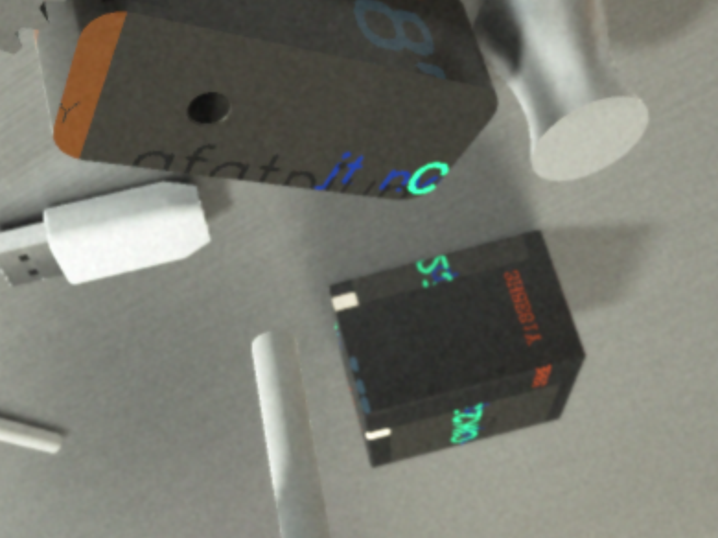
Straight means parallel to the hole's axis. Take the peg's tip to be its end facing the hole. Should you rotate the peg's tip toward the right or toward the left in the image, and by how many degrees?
Toward the left, 4°
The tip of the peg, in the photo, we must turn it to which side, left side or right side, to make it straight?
left
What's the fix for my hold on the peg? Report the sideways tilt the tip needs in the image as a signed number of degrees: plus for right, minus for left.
-4°
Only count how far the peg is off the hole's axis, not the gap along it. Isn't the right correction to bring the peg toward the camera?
No
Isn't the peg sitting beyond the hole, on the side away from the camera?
No
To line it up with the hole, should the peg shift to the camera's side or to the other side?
the other side
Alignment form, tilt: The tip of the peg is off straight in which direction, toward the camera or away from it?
The tip is off straight by 6° away from the camera.
